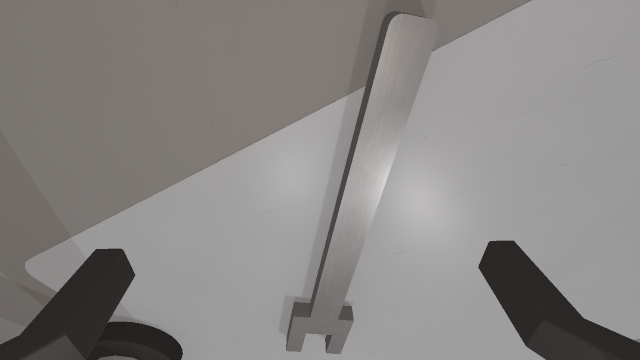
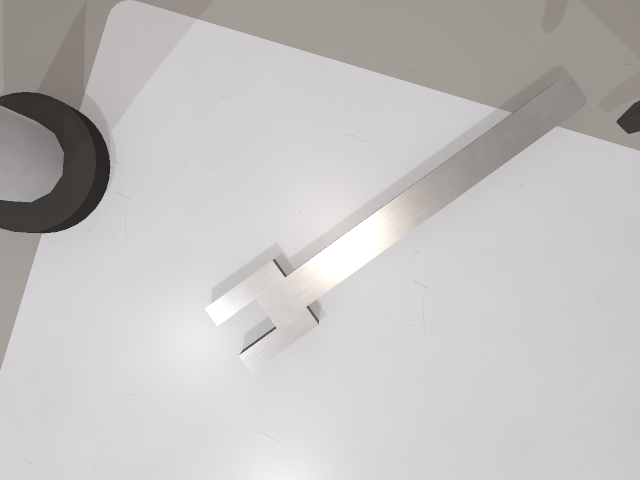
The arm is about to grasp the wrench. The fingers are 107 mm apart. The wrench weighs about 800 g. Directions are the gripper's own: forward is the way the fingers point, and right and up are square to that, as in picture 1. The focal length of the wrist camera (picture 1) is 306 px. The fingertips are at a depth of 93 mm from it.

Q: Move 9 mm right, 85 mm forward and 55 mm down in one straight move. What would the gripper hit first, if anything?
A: Nothing
